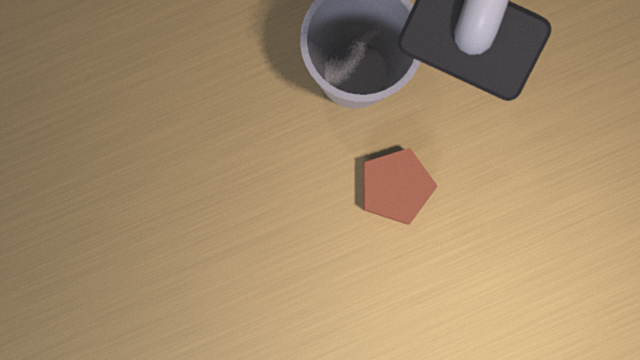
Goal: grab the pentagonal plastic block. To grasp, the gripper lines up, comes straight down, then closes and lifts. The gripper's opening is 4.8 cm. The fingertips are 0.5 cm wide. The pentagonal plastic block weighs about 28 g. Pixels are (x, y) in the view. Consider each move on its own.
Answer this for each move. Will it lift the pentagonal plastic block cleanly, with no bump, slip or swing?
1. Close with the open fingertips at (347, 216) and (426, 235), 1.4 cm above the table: No
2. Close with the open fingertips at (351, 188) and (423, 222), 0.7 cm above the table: Yes
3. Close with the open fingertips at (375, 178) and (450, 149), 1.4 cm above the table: No
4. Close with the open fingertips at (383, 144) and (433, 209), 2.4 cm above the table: No
